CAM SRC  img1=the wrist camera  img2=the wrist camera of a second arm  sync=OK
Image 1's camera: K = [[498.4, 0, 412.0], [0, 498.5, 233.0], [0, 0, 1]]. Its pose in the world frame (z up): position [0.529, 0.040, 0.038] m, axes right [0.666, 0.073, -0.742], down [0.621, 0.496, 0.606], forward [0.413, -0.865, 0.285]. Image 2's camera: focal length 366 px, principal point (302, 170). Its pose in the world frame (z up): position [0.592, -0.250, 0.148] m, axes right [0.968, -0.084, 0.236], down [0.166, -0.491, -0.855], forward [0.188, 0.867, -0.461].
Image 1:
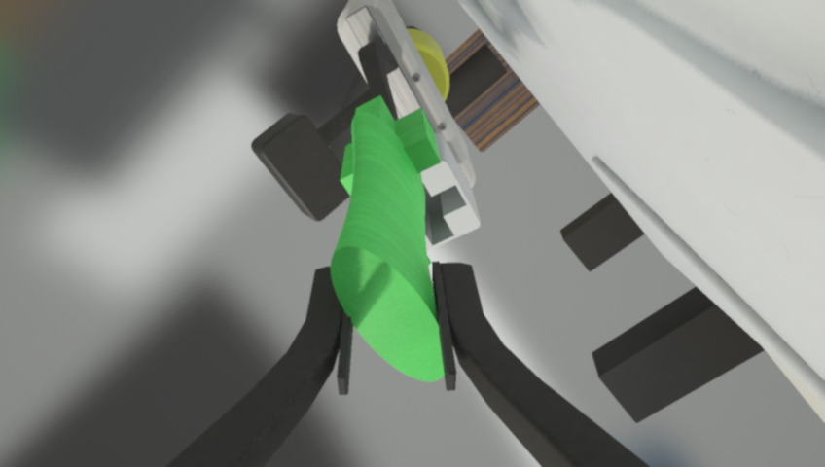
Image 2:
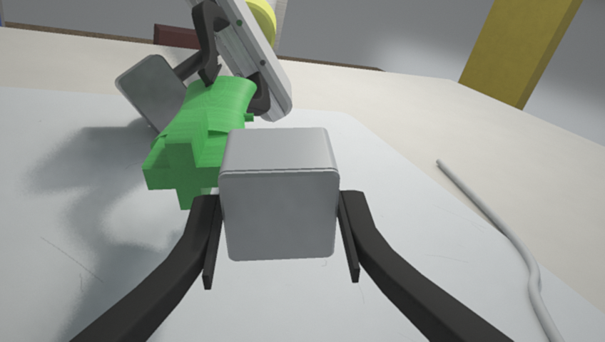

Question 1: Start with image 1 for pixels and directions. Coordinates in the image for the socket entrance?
(425, 212)
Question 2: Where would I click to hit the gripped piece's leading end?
(389, 137)
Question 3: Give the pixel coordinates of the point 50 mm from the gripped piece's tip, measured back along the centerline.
(391, 207)
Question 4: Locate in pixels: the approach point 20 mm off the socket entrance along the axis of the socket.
(428, 239)
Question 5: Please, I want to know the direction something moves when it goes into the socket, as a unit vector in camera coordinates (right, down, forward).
[-0.02, -0.54, 0.84]
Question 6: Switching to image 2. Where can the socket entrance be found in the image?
(279, 169)
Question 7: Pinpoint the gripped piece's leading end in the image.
(185, 178)
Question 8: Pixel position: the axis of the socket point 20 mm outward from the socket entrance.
(278, 143)
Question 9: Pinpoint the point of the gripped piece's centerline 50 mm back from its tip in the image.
(208, 120)
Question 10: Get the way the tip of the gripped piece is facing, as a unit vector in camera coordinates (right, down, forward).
[0.05, 0.54, -0.84]
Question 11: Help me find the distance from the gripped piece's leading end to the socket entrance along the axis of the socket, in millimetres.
1 mm
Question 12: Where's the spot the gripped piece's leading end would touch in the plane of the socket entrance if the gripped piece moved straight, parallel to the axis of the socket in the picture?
(185, 179)
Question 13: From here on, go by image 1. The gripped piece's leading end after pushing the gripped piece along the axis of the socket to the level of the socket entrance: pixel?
(389, 136)
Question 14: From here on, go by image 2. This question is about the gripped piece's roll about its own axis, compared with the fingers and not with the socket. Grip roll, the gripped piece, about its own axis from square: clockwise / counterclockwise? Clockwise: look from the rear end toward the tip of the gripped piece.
counterclockwise
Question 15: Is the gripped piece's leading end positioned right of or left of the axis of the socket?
left
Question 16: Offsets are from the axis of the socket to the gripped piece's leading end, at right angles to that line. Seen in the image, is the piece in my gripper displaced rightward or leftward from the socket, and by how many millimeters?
Leftward, 33 mm
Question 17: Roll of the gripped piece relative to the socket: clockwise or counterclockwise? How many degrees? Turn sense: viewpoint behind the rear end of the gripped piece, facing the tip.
clockwise, 2°
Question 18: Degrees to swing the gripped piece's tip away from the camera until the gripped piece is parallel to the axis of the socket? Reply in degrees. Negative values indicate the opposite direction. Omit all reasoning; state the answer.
1
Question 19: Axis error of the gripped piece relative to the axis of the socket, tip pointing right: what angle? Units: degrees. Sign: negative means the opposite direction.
-1
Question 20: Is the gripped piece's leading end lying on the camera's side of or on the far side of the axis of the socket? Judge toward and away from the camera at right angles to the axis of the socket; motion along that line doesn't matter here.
far side
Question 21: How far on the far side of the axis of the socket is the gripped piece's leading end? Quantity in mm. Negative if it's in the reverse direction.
11
